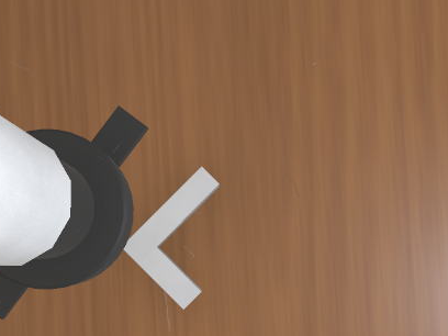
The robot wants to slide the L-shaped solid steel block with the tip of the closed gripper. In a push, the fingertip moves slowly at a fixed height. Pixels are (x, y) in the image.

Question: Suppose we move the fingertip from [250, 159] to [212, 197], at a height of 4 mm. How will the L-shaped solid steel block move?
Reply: It slides along with almost no turn.
